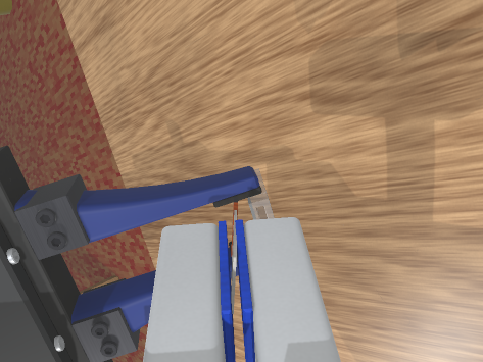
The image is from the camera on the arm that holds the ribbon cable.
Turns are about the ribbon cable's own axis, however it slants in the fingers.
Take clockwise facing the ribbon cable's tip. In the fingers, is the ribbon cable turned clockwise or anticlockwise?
Anticlockwise

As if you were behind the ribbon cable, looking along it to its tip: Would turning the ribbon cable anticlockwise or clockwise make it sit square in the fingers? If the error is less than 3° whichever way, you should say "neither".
Anticlockwise

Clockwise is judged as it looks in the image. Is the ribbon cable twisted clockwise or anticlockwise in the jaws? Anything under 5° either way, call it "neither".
Clockwise
